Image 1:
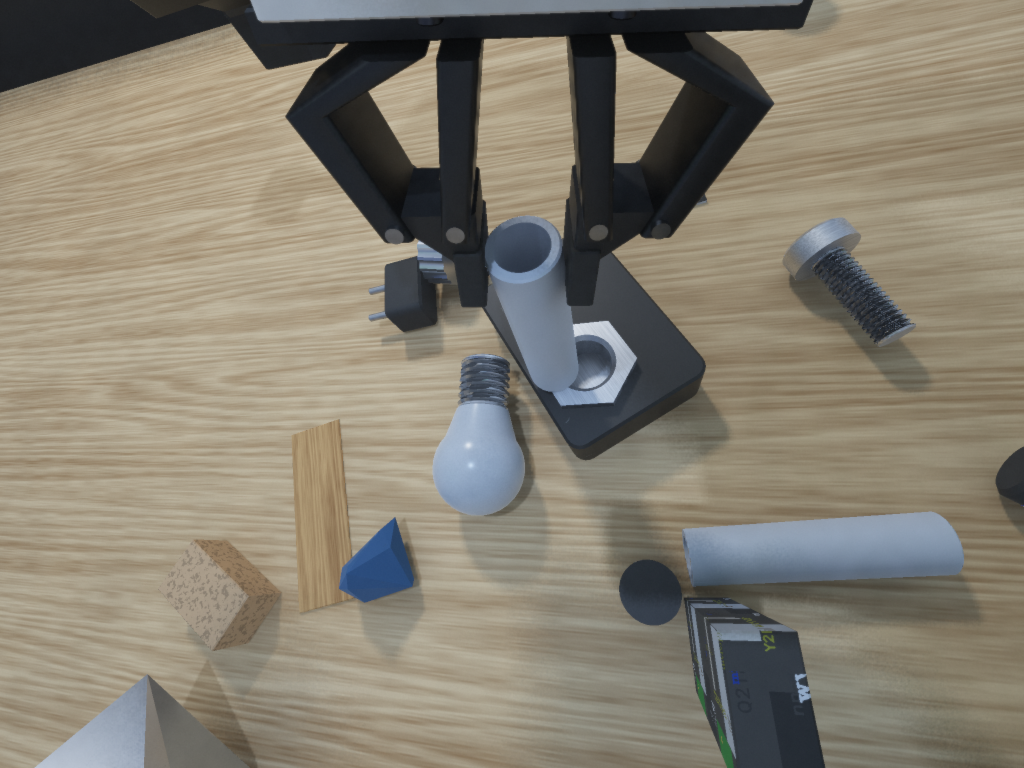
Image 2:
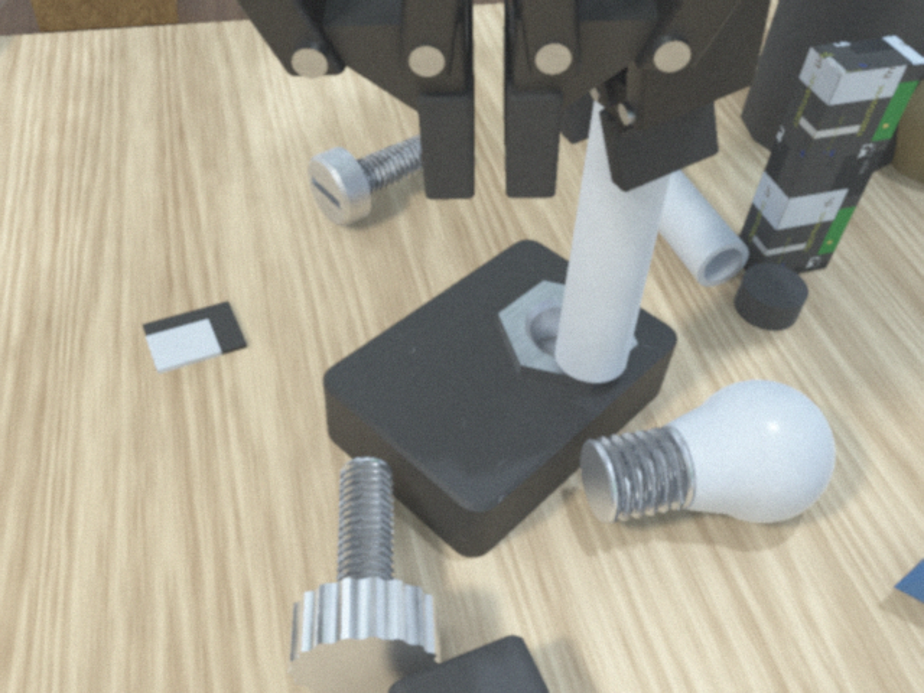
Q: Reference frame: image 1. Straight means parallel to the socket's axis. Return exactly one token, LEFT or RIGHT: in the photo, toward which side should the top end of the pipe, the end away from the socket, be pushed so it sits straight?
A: LEFT
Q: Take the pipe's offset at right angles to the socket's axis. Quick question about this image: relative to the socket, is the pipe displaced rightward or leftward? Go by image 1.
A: It's displaced leftward.
